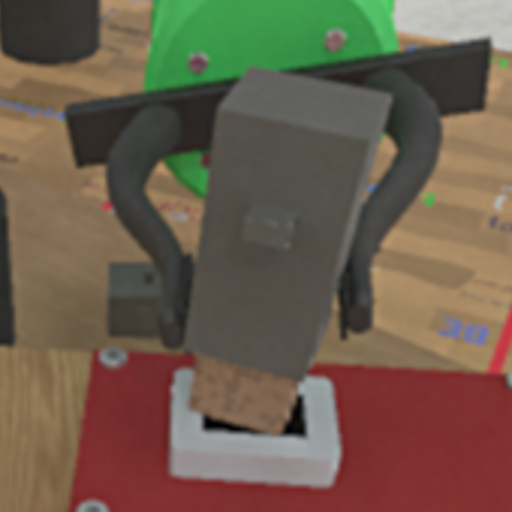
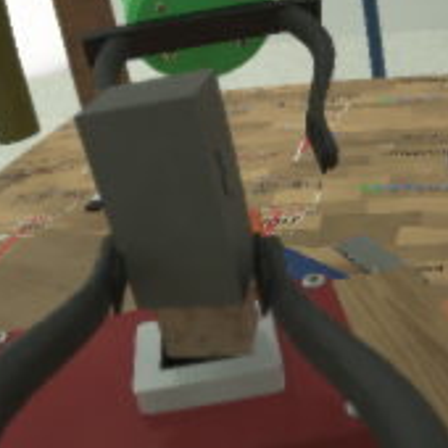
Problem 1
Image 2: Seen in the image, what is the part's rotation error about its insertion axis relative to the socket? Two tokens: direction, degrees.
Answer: clockwise 17
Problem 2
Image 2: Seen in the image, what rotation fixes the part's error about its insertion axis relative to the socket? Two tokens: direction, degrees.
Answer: anticlockwise 17
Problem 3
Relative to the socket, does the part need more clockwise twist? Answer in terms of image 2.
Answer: No.
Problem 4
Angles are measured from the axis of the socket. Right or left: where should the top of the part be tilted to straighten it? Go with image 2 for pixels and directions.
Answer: right
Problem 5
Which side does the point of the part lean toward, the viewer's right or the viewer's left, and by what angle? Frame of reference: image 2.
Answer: The viewer's right, 2°
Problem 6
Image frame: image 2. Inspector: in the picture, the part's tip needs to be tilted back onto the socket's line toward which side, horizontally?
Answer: Left
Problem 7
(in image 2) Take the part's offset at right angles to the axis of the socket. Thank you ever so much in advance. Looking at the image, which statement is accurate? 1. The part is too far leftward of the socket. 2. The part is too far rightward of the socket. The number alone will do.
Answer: 2
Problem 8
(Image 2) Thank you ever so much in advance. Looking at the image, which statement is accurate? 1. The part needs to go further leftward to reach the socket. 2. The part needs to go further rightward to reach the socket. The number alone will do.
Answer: 1
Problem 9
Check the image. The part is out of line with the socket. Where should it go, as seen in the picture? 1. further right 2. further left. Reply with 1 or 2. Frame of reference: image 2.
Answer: 2
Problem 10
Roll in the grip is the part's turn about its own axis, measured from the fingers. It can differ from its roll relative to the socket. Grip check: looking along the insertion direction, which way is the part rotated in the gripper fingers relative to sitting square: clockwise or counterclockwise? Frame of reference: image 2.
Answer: Clockwise
